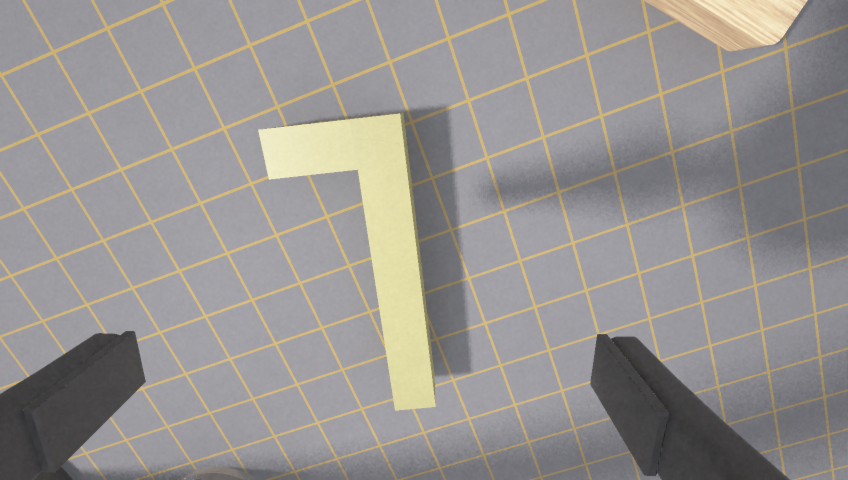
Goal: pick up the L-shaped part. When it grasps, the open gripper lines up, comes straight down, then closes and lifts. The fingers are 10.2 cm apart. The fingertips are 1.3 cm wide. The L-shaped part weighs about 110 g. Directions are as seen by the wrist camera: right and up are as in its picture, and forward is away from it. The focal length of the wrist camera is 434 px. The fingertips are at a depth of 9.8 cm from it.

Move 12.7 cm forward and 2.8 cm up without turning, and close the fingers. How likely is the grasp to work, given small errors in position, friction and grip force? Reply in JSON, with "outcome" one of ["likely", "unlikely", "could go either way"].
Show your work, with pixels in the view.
Open fingertips: (300, 236) and (497, 237)
Their height above the table: 0.5 cm
Way in: clear.
The fingers overlap it by 2.4 cm from their tips.
Width at the pads: 2.2 cm
Once gripped, the pads press on it about 5° from head-on.
Weight: about 110 g
Center of mass: (382, 243), 0.6 cm horizontally from the middle of where it's gripped
The pads can hold that.
Answer: {"outcome": "likely"}

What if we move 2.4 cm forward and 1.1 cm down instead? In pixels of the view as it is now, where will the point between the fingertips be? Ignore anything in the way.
(378, 373)
